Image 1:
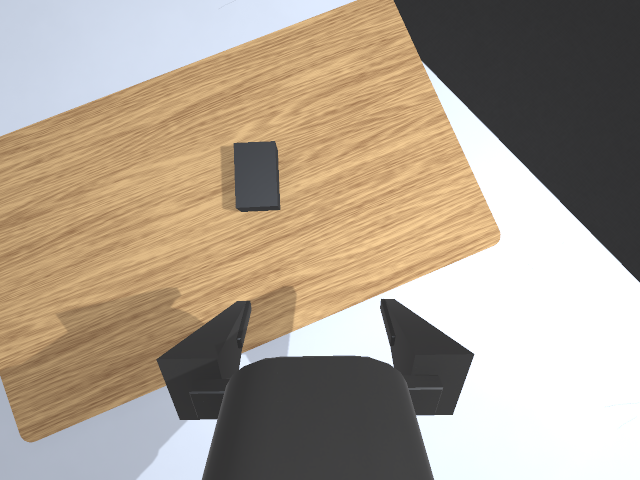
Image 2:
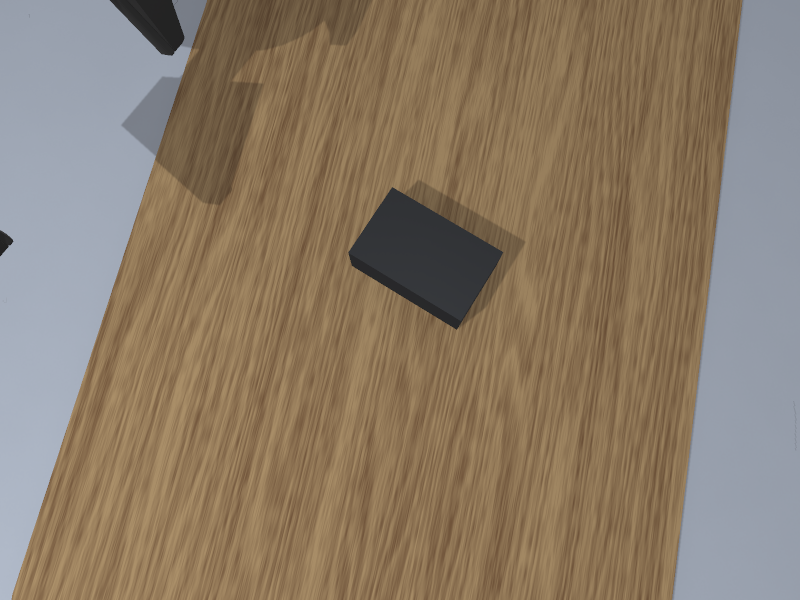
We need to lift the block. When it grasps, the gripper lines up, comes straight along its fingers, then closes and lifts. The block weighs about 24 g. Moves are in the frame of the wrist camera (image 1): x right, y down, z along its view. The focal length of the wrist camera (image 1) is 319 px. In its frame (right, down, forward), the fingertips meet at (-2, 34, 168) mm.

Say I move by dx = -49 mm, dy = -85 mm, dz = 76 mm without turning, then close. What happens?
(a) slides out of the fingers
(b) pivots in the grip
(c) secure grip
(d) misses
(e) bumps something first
c

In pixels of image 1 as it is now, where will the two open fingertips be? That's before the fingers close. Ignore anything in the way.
(207, 173) and (297, 172)
